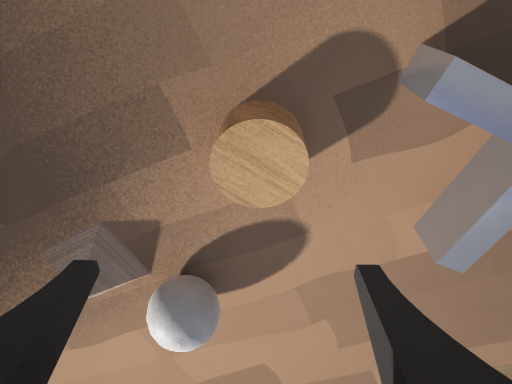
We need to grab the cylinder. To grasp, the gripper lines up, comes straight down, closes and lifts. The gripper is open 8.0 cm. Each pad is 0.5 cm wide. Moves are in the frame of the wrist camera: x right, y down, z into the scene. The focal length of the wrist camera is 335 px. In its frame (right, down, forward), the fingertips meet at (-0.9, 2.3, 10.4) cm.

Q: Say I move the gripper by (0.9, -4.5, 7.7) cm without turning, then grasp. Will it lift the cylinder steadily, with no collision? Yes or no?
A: Yes
